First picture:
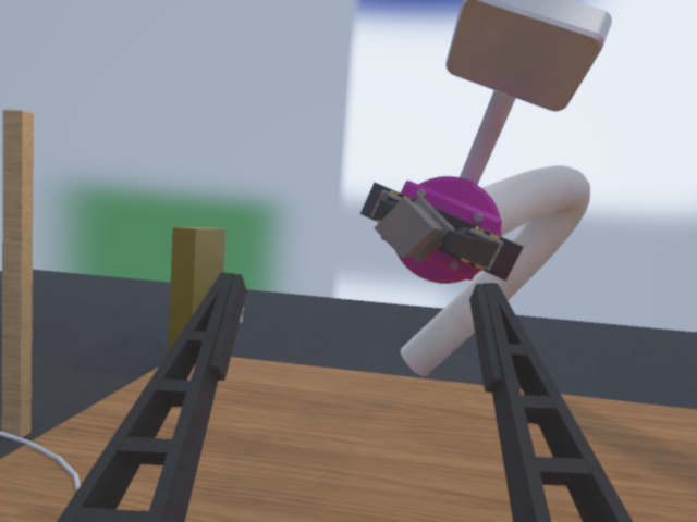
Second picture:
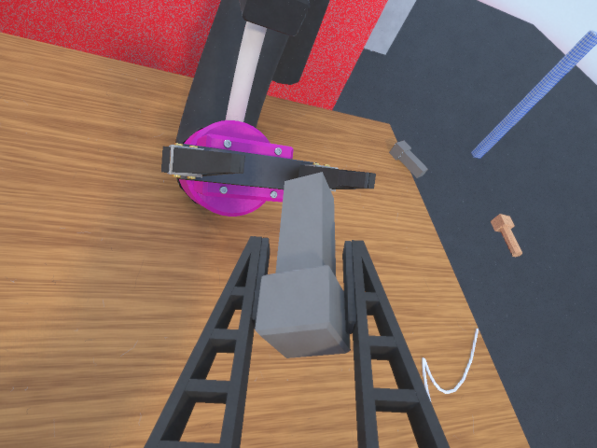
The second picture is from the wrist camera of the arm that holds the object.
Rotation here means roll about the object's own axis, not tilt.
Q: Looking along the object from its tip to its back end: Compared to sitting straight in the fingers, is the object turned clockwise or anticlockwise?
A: clockwise
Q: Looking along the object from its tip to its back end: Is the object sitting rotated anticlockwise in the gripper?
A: no
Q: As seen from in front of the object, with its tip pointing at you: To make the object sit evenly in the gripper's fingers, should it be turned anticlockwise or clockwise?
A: anticlockwise
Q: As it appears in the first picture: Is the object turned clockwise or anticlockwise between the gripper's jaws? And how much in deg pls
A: clockwise, 21.2 degrees
